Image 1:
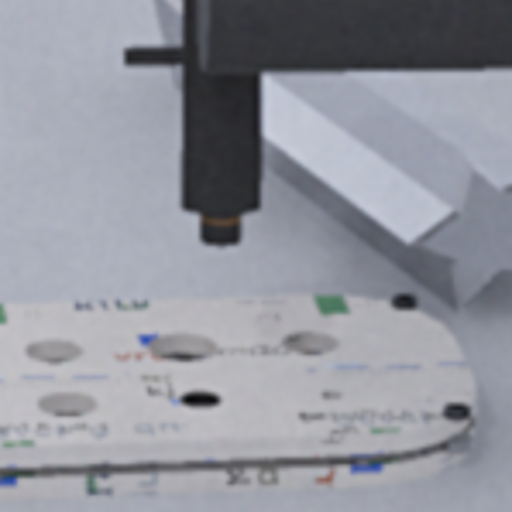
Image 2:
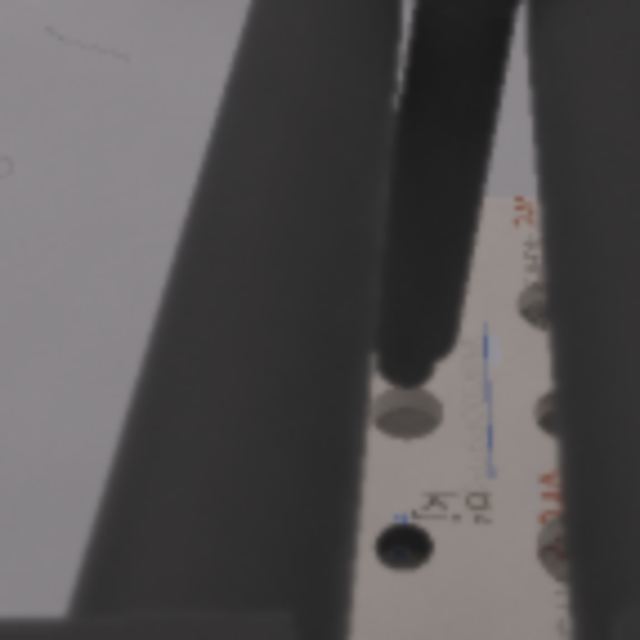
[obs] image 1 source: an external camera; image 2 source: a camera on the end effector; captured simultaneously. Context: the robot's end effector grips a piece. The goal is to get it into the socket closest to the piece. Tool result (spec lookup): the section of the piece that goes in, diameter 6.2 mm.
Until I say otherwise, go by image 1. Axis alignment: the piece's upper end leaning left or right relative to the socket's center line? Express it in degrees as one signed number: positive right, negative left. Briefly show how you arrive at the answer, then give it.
Tip at (220, 241)
20 mm back along its center line: (222, 109)
If it were straight, that would be at (224, 113)
The difference has a component of 2.2 px left
At about 6.89 px/mm, that's 2.2 / 6.89 = 0.3 mm
Its upper end leans asin(0.3 / 20) = 1° that way, so its tip points right
Answer: -1
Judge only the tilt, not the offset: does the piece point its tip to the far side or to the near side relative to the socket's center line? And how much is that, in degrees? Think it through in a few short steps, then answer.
Tip at (220, 241)
20 mm back along its center line: (222, 109)
If it were straight, that would be at (224, 113)
The difference has a component of 5.0 px to the far side
At about 2.32 px/mm, that's 5.0 / 2.32 = 2.2 mm
Its upper end leans asin(2.2 / 20) = 6° that way, so its tip points to the near side
Answer: near side, 6°
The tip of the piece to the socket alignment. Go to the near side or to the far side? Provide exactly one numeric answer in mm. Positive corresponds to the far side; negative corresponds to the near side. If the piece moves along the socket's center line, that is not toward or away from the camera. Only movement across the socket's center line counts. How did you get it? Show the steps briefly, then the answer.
Image 1: tip at (220, 241), socket at (200, 399)
Image 2: tip at (404, 367), socket at (404, 546)
Let g be the gap along the axis, d the offset away from image 1's camera, and s the offset to the right in image 1
s ≈ 2.4 mm
In image 1 it looks 23.5 mm out along the axis: 0.91 g + 0.41 d = 23.5
In image 2 it looks -0.6 mm across the axis (right is positive): 0.99 d - 0.14 s = -0.6
Solving: g = 25.9 mm, d = -0.3 mm
Answer: 0.3
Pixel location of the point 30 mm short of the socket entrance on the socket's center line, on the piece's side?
(205, 214)
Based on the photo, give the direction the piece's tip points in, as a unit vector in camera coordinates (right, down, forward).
[-0.01, 0.94, 0.34]
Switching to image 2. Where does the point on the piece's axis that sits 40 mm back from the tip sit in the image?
(463, 22)
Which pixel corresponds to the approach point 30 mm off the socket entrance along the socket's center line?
(412, 319)
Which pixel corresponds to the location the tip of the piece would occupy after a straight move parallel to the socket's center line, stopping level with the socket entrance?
(397, 564)
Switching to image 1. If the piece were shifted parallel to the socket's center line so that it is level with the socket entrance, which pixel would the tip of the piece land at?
(216, 400)
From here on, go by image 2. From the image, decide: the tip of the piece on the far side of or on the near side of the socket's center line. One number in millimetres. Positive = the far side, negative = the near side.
-2.3
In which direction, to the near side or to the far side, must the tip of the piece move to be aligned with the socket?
far side
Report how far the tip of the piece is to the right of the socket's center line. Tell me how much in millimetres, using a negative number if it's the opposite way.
-0.6
